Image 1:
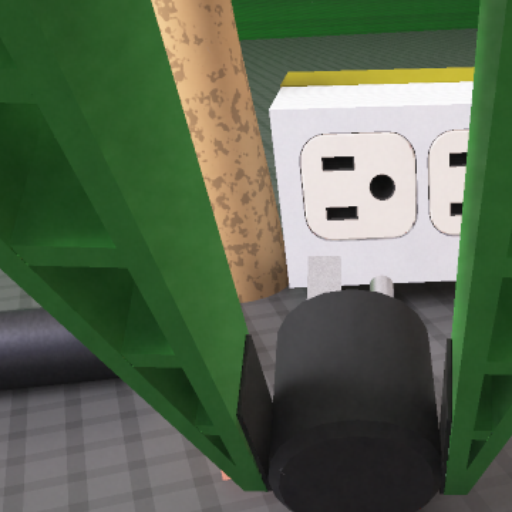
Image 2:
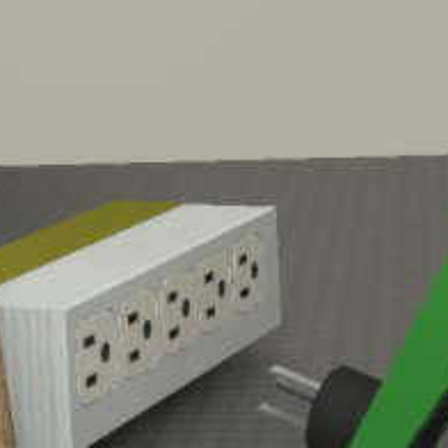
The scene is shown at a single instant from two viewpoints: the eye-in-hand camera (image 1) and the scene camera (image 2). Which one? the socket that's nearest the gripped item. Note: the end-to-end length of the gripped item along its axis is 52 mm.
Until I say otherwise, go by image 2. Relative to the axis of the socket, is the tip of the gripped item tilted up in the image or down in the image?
Up
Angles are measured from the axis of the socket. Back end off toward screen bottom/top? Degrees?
Toward screen bottom, 18°
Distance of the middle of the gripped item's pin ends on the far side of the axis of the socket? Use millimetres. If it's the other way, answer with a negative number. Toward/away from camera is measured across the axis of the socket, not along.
-0.8
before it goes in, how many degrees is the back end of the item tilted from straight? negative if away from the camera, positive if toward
-5°
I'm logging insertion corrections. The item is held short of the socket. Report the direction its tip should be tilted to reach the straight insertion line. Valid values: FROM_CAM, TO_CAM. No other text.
FROM_CAM
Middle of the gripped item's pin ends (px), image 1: (352, 283)
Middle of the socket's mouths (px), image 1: (359, 188)
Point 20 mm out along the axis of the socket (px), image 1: (360, 208)
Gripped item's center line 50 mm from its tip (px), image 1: (357, 478)
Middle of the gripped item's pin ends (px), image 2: (271, 384)
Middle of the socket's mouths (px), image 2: (97, 357)
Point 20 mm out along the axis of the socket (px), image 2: (154, 361)
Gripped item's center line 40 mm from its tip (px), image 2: (390, 435)
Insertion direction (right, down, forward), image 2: [-0.90, 0.03, 0.44]
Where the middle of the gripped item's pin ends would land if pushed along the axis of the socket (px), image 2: (95, 371)
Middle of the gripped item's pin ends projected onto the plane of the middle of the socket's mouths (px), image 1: (353, 204)
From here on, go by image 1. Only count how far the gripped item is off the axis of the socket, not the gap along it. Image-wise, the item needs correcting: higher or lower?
Higher
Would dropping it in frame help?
No
